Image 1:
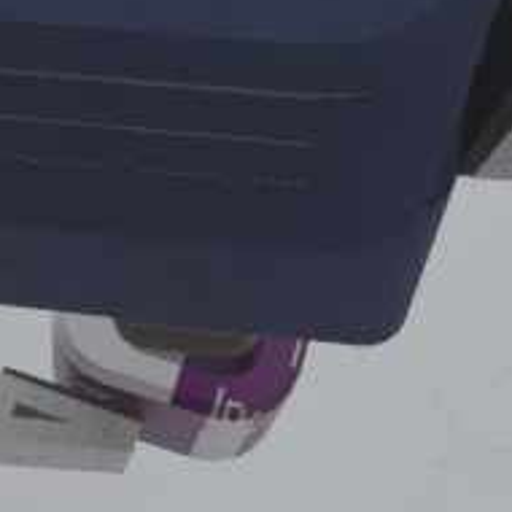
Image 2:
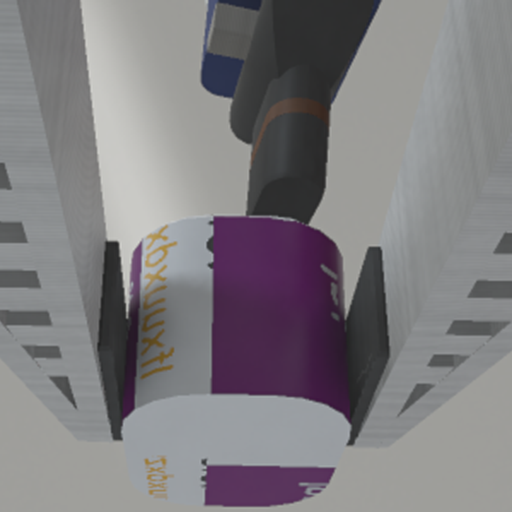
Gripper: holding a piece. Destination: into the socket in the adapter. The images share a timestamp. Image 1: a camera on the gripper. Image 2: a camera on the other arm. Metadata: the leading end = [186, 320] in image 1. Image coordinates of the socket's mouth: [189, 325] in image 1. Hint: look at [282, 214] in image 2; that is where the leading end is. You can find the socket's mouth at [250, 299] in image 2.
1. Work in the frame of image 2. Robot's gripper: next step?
Tilt the piece's rear end 5 deg left and 7 deg away from the camera, pivoting on its leading end. Roll it 9 deg clockwise, as seen from its rear end. Shift the piece 3.9 mm left. Then guide it straight in.
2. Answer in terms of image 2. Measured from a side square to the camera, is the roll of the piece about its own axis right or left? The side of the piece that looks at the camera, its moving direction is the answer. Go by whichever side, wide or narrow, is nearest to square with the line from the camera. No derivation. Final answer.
Right
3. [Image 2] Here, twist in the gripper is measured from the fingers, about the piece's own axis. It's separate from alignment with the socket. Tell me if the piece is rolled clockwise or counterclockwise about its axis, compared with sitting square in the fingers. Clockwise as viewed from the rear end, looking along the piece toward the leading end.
Clockwise
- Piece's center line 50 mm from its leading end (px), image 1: [155, 102]
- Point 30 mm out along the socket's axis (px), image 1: [220, 220]
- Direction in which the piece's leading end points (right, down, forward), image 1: [0.12, 0.34, 0.93]
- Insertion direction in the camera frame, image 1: [-0.02, 0.37, 0.93]
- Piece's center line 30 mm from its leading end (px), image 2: [298, 6]
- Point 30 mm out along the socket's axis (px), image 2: [250, 100]
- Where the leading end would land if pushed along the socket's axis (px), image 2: [284, 298]
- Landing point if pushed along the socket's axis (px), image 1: [176, 355]
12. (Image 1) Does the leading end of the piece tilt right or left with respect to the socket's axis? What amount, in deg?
Right, 7 deg
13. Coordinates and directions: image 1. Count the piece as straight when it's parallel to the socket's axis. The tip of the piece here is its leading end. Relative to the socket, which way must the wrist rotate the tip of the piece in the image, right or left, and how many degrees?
Left, 7 degrees
